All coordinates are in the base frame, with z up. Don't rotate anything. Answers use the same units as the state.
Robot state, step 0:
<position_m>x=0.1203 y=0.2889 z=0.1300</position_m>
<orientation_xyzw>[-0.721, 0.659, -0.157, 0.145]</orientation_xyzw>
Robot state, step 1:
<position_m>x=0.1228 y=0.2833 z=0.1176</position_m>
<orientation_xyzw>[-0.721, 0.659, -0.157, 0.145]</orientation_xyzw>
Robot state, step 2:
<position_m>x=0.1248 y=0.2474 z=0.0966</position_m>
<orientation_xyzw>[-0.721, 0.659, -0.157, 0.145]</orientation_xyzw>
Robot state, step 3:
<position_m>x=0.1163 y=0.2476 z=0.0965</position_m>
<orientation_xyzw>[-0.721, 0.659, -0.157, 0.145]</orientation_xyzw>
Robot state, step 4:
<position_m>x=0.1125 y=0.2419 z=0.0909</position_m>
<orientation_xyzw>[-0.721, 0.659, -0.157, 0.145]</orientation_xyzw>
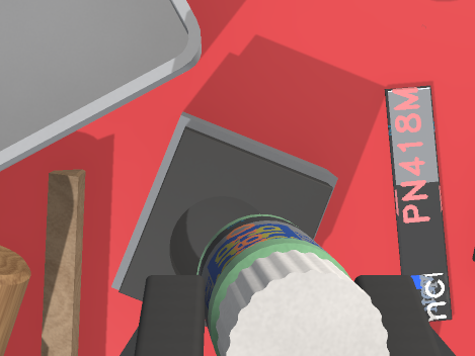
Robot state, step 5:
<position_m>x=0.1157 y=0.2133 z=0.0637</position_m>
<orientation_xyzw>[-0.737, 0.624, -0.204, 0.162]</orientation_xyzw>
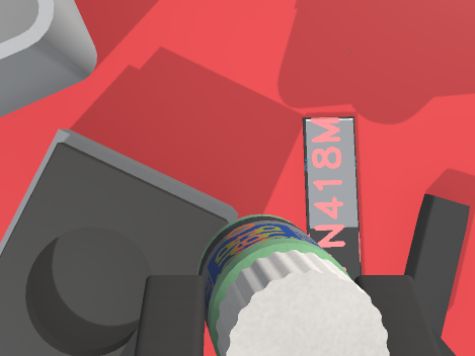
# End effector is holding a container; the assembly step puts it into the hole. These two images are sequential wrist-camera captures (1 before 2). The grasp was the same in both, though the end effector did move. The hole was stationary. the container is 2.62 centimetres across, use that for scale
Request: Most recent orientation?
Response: [-0.737, 0.624, -0.204, 0.162]
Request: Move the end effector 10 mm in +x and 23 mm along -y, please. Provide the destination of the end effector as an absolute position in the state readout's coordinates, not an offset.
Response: x=0.1257 y=0.1903 z=0.0637
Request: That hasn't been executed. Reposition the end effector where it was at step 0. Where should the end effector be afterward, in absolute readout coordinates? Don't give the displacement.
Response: x=0.1203 y=0.2889 z=0.1300
